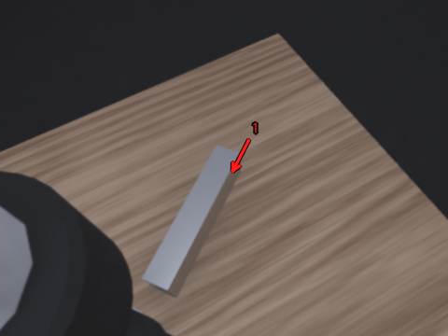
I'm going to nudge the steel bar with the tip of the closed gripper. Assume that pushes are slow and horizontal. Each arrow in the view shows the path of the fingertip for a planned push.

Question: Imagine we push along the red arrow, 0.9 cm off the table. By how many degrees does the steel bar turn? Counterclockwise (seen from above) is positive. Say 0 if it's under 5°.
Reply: 0
